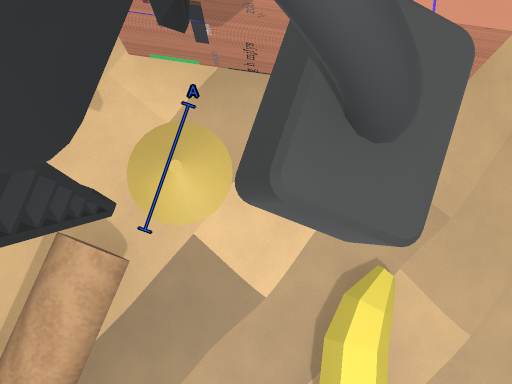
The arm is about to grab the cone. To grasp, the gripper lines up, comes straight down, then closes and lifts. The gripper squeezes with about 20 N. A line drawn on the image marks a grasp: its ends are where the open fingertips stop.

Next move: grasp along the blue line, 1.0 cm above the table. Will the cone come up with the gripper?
No.

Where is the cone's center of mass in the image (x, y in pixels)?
[178, 170]
